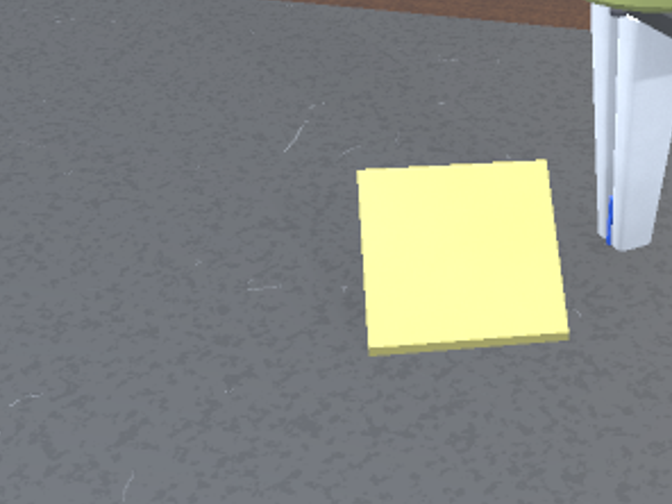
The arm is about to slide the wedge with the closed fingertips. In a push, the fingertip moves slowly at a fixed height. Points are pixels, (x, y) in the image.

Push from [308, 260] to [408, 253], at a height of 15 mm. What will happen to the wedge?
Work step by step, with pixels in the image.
In the image, it goes mostly right.
The center of mass is at [459, 258]. Projected to the push's height, it's at [459, 252].
The push's line passes through the center of mass.
Pushing right, through the center of mass, slides it with almost no turn.
Answer: It slides along with almost no turn.
